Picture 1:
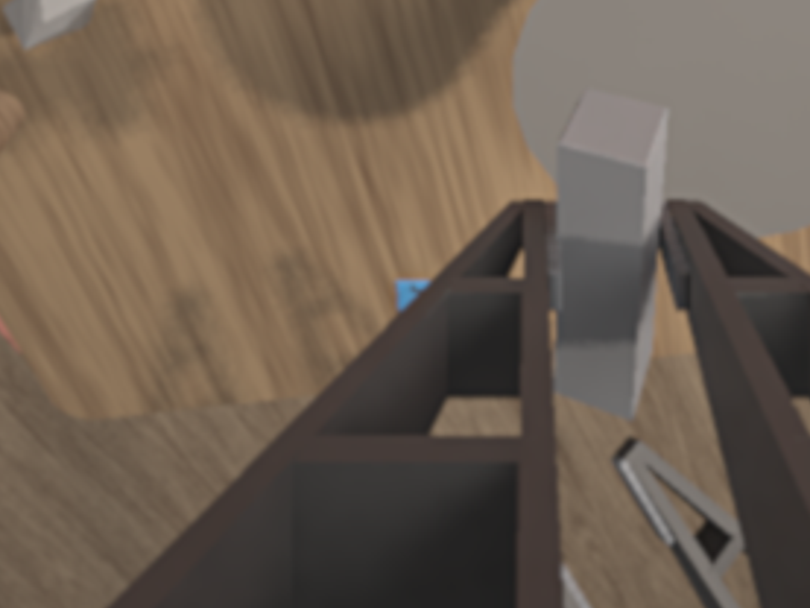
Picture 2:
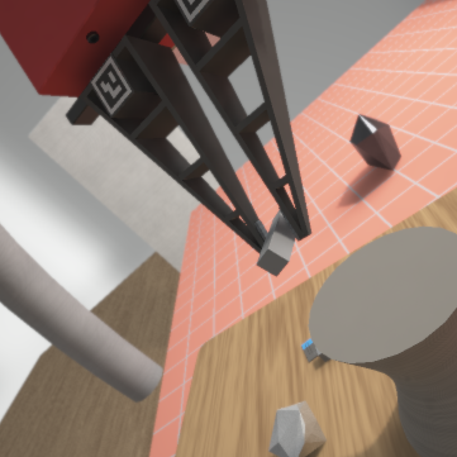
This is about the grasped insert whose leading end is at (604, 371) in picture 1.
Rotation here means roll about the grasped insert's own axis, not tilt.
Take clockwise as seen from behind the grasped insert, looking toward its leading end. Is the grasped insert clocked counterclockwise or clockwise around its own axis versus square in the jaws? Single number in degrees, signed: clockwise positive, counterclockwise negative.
21
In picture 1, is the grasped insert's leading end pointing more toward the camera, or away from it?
Away
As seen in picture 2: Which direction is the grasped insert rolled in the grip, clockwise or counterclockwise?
Counterclockwise
